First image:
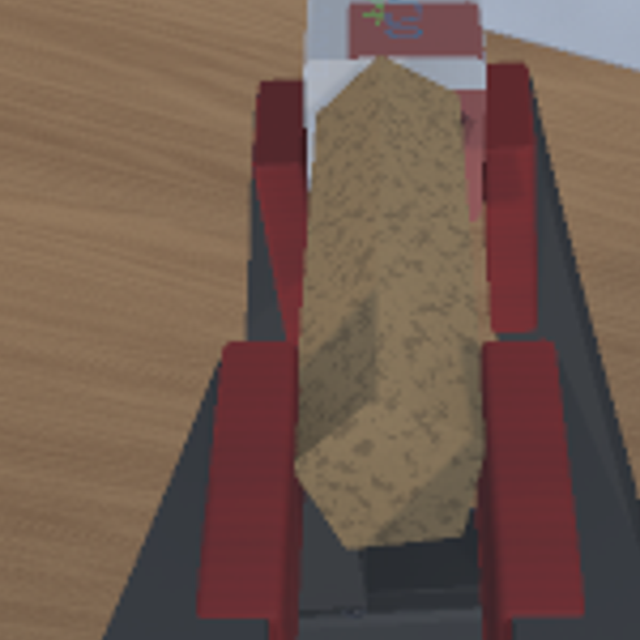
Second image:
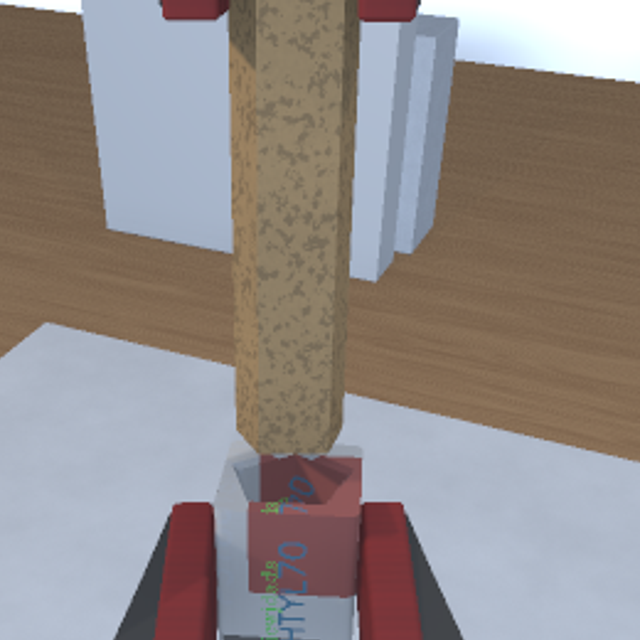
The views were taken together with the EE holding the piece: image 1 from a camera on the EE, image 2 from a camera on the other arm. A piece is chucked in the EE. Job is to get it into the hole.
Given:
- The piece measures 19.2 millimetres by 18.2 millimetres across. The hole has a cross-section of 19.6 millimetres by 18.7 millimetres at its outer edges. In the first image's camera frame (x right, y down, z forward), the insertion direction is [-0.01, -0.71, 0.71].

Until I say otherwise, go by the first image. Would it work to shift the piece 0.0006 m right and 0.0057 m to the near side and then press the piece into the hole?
No. That move goes the wrong way. Tilt the piece's rear end 4° to the far side, pivoting on its tip. Turn it 8° clockwise, as seen from its rear end. Shift the piece 0.0006 m right and 0.0057 m to the far side. Then guide it straight in.

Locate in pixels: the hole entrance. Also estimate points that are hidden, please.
(395, 144)

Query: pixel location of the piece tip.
(390, 126)

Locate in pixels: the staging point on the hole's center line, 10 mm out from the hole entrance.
(396, 183)

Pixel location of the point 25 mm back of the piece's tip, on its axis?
(391, 219)

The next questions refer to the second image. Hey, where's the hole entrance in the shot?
(291, 476)

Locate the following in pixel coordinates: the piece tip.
(290, 435)

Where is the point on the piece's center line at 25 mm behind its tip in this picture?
(292, 291)

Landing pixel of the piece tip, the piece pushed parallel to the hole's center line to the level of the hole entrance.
(290, 460)

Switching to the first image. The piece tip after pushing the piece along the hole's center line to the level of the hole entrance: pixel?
(390, 107)

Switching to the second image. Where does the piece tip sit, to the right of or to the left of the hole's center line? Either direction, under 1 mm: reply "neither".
neither
